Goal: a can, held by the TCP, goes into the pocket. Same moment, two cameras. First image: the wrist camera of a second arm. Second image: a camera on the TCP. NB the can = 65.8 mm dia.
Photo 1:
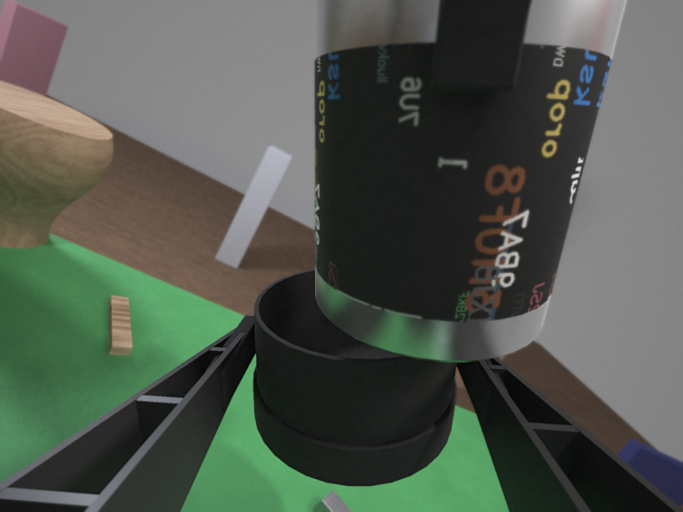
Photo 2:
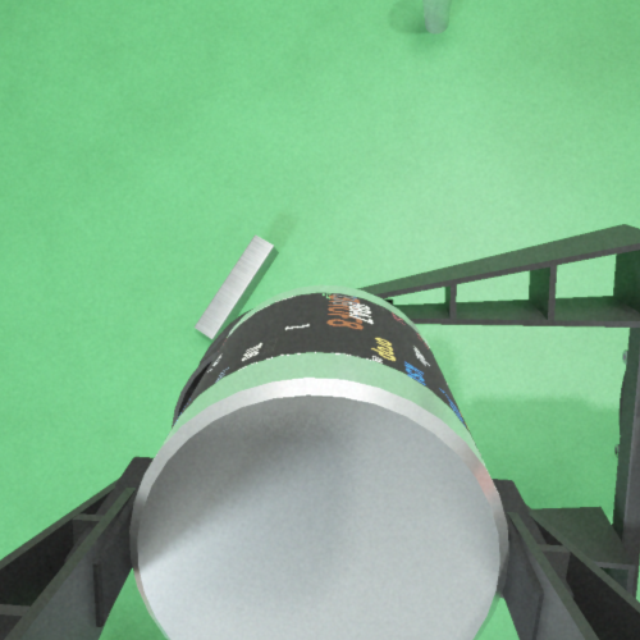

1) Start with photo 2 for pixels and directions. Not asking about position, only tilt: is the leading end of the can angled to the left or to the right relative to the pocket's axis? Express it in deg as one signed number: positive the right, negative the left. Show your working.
Leading end at (325, 395)
50 mm back along its center line: (320, 479)
If it were straight, that would be at (308, 478)
The difference has a component of 12.3 px to the right
At about 4.67 px/mm, that's 12.3 / 4.67 = 2.6 mm
Its tail end leans asin(2.6 / 50) = 3° that way, so its leading end points to the left
Final answer: -3
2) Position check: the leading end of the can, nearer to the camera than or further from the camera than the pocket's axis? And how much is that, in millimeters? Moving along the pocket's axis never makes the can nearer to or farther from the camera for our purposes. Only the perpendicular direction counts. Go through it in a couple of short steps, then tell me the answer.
Photo 2: leading end at (325, 395), pocket at (283, 444)
Photo 1: leading end at (422, 297), pocket at (358, 301)
Let g be the gap along the axis, d the offset away from photo 2's camera, and s the offset to the right in photo 2
s ≈ 8.3 mm
In photo 2 it looks -16.7 mm out along the axis: 0.44 g + 0.9 d - 0.04 s = -16.7
In photo 1 it looks 2.3 mm out along the axis: 0.9 g + 0.12 d - 0.41 s = 2.3
Solving: g = 9.4 mm, d = -22.8 mm
Final answer: Nearer, 22.8 mm
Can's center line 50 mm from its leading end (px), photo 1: (442, 126)
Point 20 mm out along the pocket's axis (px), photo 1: (361, 248)
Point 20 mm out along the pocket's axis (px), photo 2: (274, 474)
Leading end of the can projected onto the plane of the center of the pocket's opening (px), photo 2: (327, 384)
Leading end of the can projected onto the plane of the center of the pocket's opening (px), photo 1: (419, 325)
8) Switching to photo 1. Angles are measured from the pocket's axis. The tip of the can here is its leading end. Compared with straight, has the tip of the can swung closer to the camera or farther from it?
farther
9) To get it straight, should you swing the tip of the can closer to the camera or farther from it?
closer
